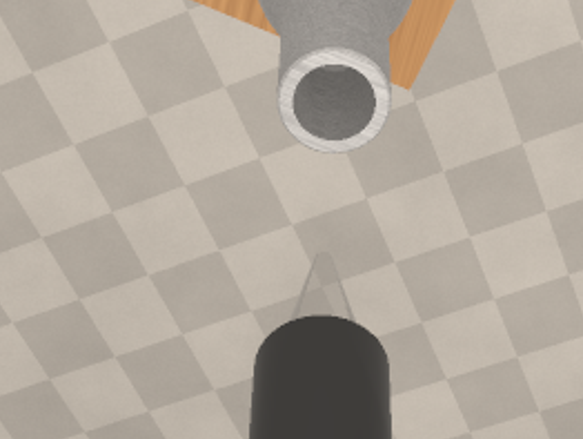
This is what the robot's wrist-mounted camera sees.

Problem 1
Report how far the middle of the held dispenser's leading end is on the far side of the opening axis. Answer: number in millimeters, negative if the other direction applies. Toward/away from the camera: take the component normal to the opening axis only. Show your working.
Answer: Leading end at [323, 258], opening at [334, 103]
Gap along the axis ≈ 39.3 mm
Pushed straight in, it lands at [326, 106]
Its miss has a component of 3.6 px away from the camera
Scale that way ≈ 6.45 px/mm
Offset = 3.6 / 6.45 = 0.6 mm
Answer: 0.6
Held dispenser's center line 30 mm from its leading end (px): [320, 410]
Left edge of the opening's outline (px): [292, 102]
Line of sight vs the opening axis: 27°
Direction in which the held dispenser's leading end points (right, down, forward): [0.01, -0.67, 0.74]
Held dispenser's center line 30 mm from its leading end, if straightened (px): [320, 410]
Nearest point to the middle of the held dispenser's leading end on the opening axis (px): [332, 255]
